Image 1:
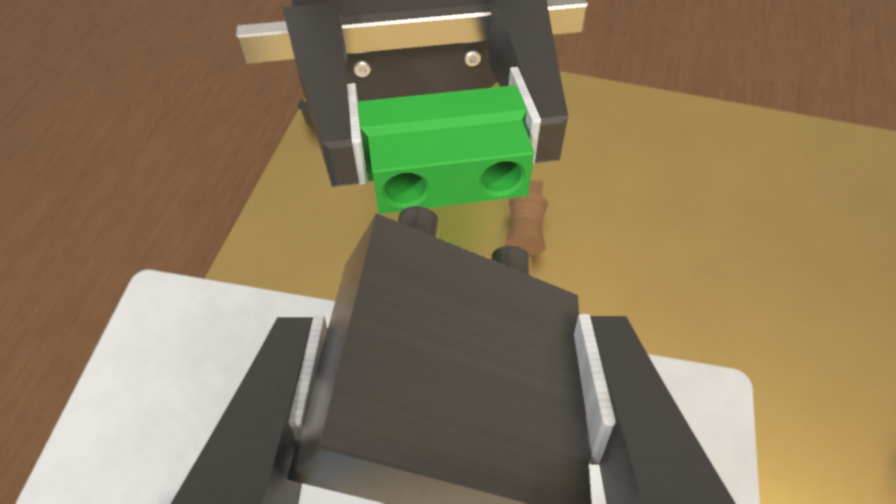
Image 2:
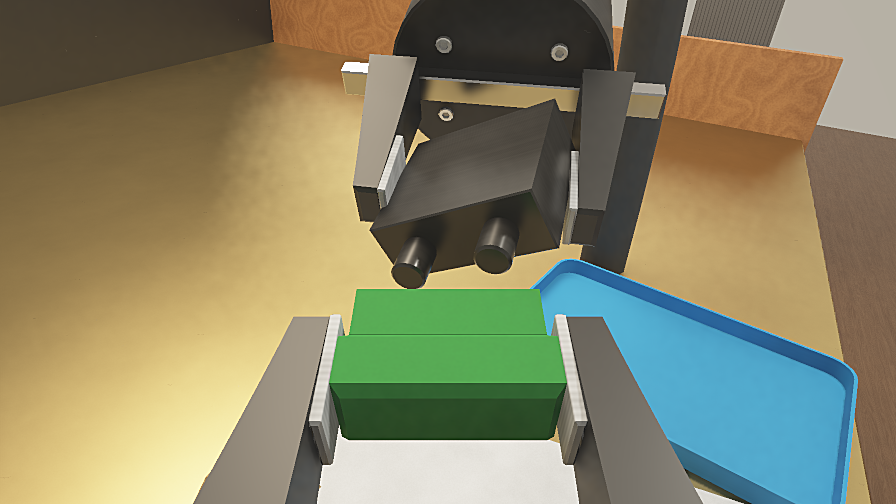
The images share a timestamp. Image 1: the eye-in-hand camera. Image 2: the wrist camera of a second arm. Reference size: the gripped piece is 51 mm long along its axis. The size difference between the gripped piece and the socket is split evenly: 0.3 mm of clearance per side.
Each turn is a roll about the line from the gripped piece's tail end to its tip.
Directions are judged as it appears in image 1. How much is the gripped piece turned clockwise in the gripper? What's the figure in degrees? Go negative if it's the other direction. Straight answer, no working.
27
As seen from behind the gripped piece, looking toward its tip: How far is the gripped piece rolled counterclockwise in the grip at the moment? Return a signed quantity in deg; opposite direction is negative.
-27
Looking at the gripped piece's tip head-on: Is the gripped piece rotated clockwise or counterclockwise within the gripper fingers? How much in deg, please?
counterclockwise, 27 deg
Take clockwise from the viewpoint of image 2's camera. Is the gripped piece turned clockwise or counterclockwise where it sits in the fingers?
counterclockwise
